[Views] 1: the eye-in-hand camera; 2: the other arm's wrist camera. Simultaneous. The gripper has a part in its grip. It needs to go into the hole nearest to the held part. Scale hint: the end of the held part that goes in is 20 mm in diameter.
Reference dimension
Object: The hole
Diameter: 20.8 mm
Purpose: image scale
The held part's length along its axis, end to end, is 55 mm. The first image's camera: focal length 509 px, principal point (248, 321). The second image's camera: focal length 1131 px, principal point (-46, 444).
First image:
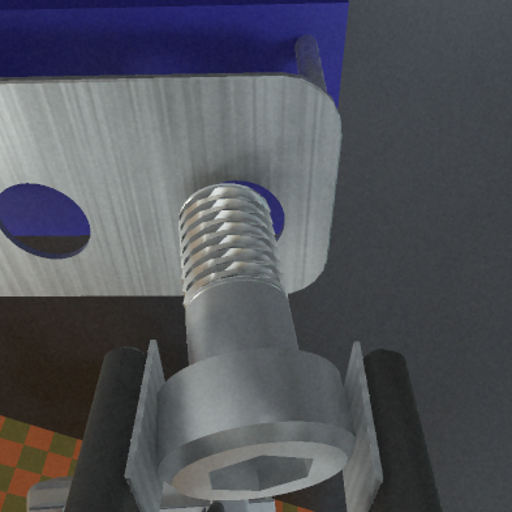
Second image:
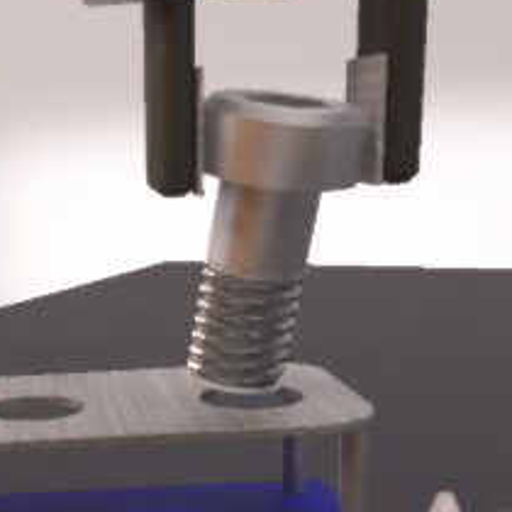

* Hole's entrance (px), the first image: (238, 221)
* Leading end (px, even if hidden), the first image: (223, 216)
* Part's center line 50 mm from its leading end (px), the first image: (255, 441)
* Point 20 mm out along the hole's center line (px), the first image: (235, 283)
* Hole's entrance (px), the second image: (250, 396)
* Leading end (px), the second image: (233, 379)
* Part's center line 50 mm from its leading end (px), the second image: (280, 130)
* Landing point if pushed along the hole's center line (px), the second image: (233, 393)
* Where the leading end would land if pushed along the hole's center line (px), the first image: (224, 208)
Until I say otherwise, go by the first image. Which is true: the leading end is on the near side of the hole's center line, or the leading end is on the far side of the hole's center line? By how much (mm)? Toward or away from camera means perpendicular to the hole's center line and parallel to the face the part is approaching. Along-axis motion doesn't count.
Near side, 3.2 mm
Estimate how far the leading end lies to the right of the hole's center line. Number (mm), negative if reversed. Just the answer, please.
-3.2
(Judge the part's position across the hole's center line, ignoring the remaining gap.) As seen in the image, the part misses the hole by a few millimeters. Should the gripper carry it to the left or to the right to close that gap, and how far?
To the right, 3.2 mm
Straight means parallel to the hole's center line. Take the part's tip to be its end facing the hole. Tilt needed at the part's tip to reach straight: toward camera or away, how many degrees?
Away, 8°
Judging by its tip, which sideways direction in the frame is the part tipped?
Left
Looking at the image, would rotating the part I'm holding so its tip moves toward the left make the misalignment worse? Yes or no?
Yes
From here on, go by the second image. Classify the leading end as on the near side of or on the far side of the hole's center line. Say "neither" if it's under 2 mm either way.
Far side
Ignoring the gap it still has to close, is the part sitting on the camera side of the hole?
No
